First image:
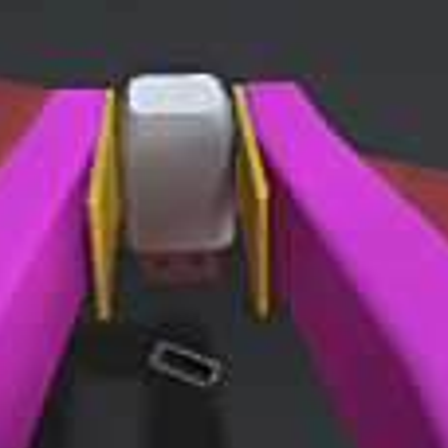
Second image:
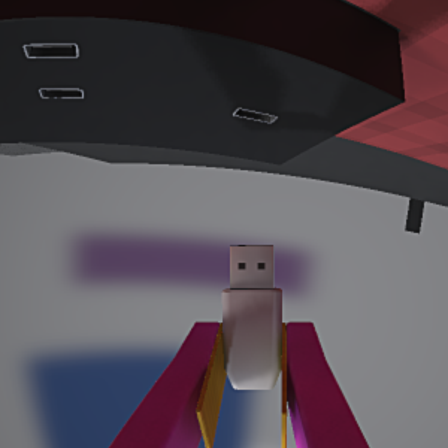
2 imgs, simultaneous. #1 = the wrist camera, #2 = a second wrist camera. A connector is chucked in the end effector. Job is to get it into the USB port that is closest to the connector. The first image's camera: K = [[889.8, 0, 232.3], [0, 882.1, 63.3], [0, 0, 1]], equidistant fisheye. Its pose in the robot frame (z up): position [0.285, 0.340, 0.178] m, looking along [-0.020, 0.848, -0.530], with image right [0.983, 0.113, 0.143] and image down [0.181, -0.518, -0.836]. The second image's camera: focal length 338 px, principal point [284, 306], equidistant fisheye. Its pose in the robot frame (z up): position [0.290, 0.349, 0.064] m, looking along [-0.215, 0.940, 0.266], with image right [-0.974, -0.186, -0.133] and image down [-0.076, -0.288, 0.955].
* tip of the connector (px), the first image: [180, 270]
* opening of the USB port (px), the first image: [185, 364]
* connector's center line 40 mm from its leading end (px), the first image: [174, 94]
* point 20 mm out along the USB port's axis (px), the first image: [187, 315]
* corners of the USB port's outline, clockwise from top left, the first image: [162, 344], [217, 366], [208, 385], [152, 362]
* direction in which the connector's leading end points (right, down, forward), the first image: [-0.02, 0.75, 0.67]
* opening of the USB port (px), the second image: [255, 115]
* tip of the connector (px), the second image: [252, 245]
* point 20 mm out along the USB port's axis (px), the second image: [251, 175]
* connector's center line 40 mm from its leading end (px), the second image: [254, 384]
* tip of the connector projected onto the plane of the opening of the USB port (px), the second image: [260, 110]
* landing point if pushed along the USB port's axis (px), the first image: [176, 382]

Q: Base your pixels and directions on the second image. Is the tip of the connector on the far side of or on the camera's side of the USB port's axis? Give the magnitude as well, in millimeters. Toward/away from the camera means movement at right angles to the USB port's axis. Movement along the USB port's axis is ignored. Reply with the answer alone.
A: camera's side, 4 mm

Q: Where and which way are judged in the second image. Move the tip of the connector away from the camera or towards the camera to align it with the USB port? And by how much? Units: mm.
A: away, 4 mm

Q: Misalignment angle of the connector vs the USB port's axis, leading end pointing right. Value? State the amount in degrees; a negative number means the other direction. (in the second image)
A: -3

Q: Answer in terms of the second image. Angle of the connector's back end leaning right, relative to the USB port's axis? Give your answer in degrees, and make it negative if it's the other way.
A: 3

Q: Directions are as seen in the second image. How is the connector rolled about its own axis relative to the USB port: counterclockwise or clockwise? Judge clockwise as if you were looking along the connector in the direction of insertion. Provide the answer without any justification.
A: counterclockwise

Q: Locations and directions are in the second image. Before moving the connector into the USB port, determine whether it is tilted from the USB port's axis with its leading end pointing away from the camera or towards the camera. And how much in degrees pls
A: towards, 1°

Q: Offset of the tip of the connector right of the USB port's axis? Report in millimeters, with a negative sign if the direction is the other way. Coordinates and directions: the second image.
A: 1

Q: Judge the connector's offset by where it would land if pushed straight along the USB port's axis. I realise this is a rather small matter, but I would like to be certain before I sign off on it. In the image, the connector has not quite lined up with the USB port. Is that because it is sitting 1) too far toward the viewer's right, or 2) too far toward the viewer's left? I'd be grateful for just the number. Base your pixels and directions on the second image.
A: 1
